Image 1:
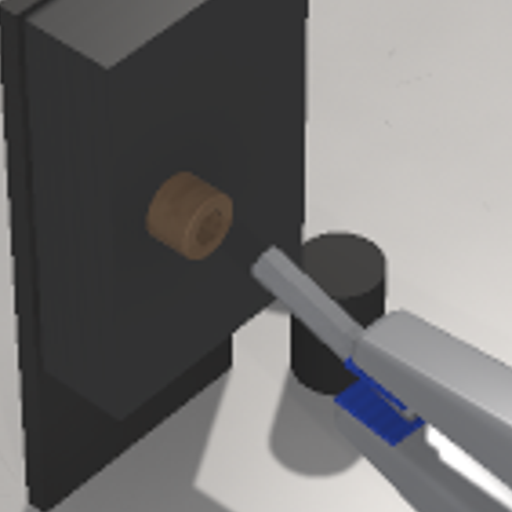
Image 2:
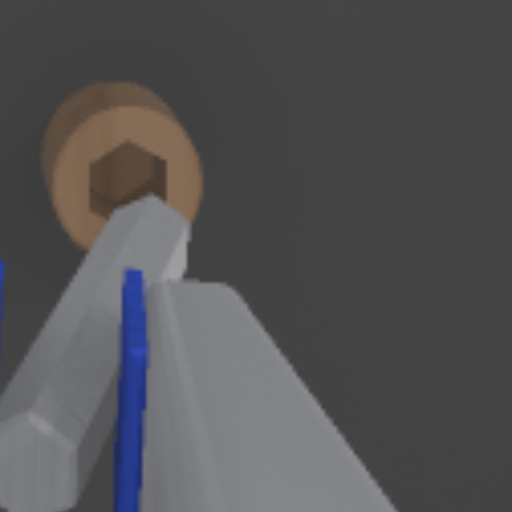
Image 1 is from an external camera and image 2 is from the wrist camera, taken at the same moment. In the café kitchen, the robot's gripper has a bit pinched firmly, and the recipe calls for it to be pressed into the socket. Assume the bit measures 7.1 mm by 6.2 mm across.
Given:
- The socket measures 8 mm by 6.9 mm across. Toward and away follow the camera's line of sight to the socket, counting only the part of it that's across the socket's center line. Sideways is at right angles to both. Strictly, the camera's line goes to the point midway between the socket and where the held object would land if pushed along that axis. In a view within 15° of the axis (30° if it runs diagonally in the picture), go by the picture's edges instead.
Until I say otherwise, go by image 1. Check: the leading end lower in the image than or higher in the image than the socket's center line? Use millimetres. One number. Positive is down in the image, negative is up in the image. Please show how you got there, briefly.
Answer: Leading end at [262, 259], socket at [209, 228]
Gap along the axis ≈ 12.7 mm
Pushed straight in, it lands at [210, 227]
Its miss has a component of 1.1 px up in the image
Scale that way ≈ 5.46 px/mm
Offset = 1.1 / 5.46 = 0.2 mm
So: -0.2
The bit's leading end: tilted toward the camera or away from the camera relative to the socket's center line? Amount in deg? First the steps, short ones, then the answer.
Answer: If it were straight, the bit would be seen about 61° from end-on
It's seen about 78° from end-on
Its back end leans 78 - 61 = 17° away from the camera, so its leading end points toward the camera
So: Toward, 17°
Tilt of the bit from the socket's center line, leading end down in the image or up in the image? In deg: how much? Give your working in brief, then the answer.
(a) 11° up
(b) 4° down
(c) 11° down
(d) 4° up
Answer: Leading end at [262, 259]
20 mm back along its center line: [341, 333]
If it were straight, that would be at [345, 310]
The difference has a component of 21.6 px down in the image
At about 5.58 px/mm, that's 21.6 / 5.58 = 3.9 mm
Its back end leans asin(3.9 / 20) = 11° that way, so its leading end points up in the image
So: a
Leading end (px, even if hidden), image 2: [151, 235]
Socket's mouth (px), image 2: [128, 185]
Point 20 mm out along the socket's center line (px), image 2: [166, 263]
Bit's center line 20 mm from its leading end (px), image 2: [98, 335]
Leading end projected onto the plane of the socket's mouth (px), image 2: [128, 188]
